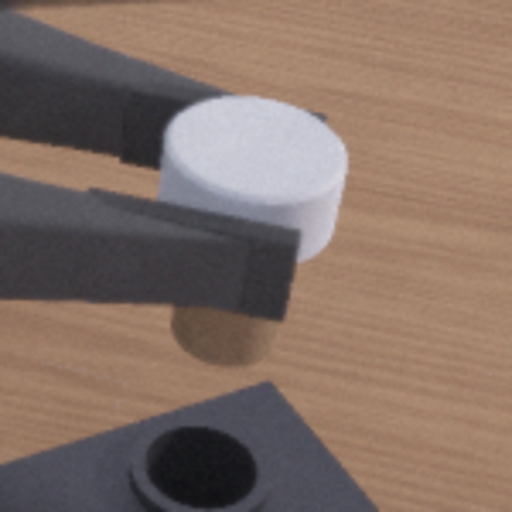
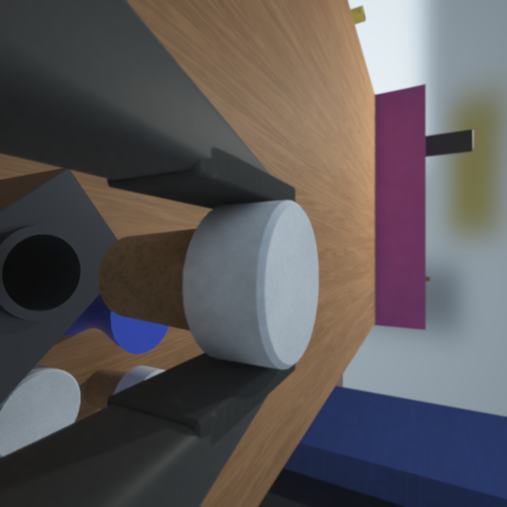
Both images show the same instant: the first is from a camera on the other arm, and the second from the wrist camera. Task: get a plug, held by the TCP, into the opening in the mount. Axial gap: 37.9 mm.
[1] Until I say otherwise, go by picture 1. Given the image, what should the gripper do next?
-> It's lined up and straight, so slide it straight in.
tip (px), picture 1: (224, 330)
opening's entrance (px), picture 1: (201, 466)
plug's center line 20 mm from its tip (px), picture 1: (238, 251)
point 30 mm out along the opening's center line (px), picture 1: (219, 360)
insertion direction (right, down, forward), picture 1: [-0.08, 0.80, 0.59]
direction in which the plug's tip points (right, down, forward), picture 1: [-0.08, 0.80, 0.59]
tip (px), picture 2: (133, 276)
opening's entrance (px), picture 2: (45, 272)
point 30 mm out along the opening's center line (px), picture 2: (112, 275)
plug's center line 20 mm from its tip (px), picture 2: (196, 279)
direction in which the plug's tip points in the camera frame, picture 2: [-0.89, 0.00, 0.45]
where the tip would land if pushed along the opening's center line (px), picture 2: (45, 272)
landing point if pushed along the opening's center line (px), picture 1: (200, 466)

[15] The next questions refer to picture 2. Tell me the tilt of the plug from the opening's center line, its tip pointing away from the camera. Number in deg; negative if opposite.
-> -0.1
